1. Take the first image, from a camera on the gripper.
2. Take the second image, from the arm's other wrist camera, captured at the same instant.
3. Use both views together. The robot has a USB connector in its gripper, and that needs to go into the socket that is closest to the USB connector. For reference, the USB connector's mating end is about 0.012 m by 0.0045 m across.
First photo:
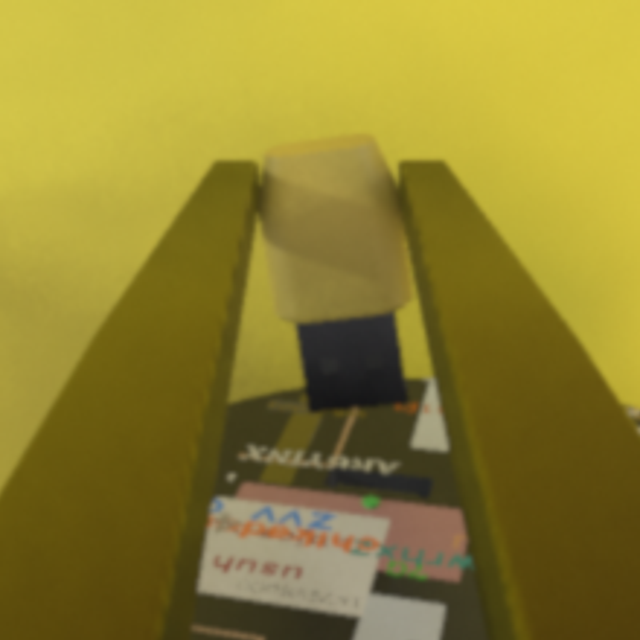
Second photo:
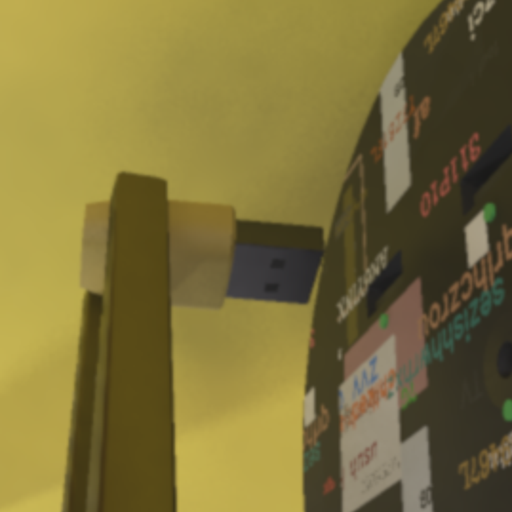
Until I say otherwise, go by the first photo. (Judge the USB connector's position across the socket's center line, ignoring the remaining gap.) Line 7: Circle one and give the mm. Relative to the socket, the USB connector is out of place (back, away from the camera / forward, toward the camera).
Back, away from the camera, 3.2 mm
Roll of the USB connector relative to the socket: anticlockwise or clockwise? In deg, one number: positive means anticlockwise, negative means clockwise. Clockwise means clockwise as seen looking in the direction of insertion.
11
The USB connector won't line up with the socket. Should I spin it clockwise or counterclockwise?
Spin it 11° clockwise.
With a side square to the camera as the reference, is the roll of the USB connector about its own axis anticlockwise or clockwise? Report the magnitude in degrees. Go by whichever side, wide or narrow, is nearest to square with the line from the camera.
Clockwise, 2 degrees
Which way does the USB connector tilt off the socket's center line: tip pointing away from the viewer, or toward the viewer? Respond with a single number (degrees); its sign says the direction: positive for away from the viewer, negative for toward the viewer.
-1
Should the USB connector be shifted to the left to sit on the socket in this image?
No
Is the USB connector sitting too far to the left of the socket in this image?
Yes
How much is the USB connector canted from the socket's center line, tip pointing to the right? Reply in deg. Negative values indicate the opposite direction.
7
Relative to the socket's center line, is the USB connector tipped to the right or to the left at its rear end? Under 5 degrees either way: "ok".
Left
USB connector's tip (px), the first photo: (358, 401)
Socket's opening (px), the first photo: (378, 482)
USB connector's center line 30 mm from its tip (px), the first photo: (321, 160)
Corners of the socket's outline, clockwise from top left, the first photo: (330, 466), (434, 478), (429, 499), (322, 485)
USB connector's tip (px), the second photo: (315, 266)
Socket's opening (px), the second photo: (383, 285)
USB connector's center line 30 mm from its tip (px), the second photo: (96, 247)
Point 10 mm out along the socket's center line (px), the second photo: (312, 274)
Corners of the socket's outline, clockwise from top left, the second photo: (401, 247), (403, 282), (367, 320), (366, 288)
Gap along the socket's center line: 8.5 mm
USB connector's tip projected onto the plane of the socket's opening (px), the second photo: (375, 275)
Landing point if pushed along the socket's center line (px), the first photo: (359, 468)
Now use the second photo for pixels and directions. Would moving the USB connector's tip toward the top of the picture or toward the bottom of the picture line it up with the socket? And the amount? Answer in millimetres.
Down, 1.1 mm
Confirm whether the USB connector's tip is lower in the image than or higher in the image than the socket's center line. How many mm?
Higher, 1.1 mm
